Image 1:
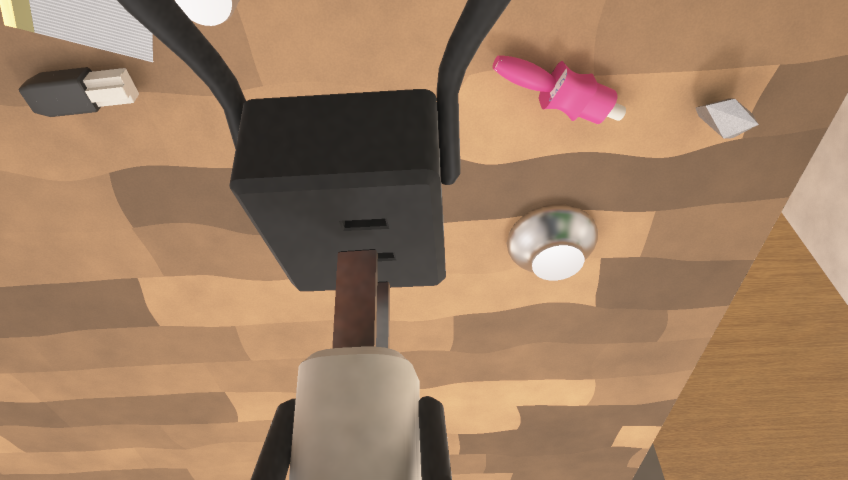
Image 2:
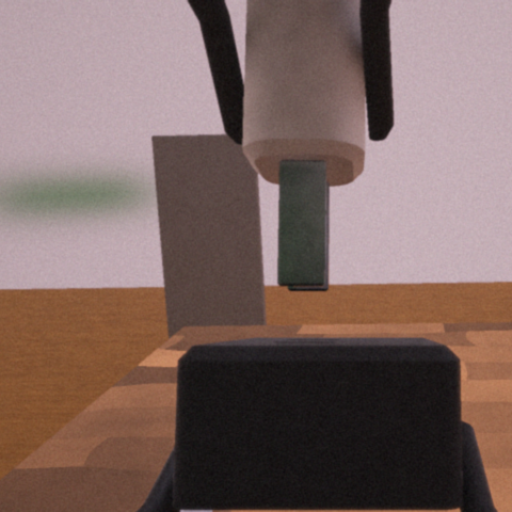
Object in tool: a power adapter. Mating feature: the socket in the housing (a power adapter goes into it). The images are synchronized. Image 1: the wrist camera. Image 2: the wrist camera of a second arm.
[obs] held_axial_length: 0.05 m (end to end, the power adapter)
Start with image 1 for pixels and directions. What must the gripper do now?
Turn the power adapter 2° clockwise, as seen from its tail end. Move the power adapter 0.6 mm right and 4.4 mm away from the camera. Then guide it straight in.

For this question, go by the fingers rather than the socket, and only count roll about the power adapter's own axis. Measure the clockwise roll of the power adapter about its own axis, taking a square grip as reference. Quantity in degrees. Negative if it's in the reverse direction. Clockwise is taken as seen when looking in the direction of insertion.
-7

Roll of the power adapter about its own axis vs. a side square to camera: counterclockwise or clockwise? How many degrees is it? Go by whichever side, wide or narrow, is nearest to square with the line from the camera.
12° counterclockwise
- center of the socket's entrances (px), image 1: (369, 242)
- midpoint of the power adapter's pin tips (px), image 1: (365, 268)
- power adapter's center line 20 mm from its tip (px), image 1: (362, 383)
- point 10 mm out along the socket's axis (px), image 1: (368, 291)
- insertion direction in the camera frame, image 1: [-0.02, -0.88, 0.48]
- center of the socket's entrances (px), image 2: (308, 341)
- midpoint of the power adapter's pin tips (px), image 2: (305, 289)
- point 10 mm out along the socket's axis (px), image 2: (309, 274)
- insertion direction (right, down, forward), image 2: [0.00, 0.99, -0.11]
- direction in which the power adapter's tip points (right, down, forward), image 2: [0.00, 0.99, -0.11]
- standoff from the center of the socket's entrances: 7.5 mm
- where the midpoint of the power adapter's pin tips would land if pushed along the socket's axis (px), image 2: (304, 342)
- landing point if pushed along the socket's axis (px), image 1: (366, 230)

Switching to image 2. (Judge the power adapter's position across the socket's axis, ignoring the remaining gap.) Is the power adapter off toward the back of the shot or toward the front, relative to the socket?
Toward the front

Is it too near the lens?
Yes
